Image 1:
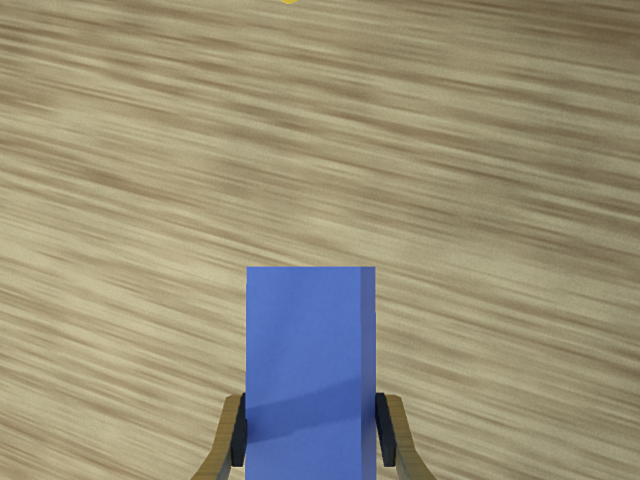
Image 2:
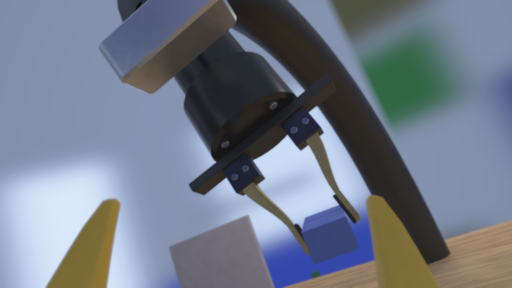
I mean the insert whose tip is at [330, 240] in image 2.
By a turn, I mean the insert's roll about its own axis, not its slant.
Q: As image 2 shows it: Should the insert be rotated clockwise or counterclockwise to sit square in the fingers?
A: counterclockwise

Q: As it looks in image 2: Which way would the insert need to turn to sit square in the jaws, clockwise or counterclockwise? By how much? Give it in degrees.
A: 16° counterclockwise

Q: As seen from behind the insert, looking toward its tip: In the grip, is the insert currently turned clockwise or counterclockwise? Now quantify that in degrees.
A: 16° counterclockwise
